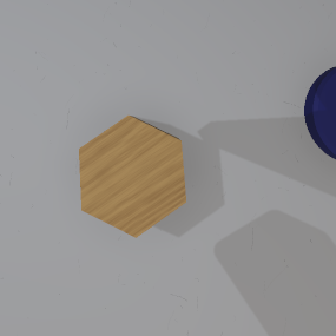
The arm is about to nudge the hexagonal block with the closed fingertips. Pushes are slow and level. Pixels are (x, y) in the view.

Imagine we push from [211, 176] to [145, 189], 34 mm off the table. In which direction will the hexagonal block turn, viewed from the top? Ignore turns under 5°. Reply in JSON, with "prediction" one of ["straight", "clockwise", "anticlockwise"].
{"prediction": "clockwise"}
